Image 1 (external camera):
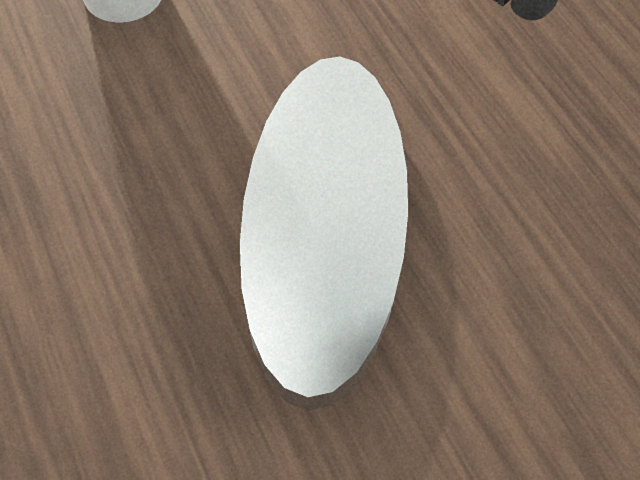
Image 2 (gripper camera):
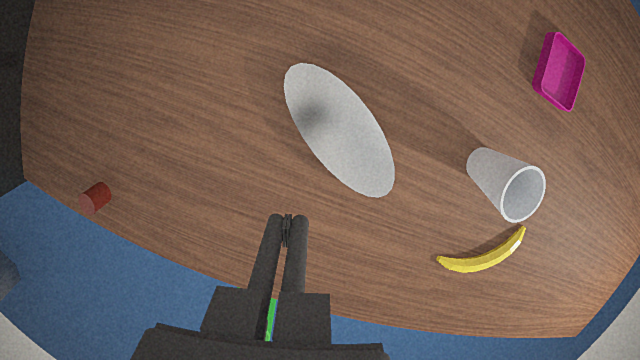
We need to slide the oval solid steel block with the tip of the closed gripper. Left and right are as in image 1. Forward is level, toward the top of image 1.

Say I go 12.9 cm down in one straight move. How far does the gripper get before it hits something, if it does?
All the way
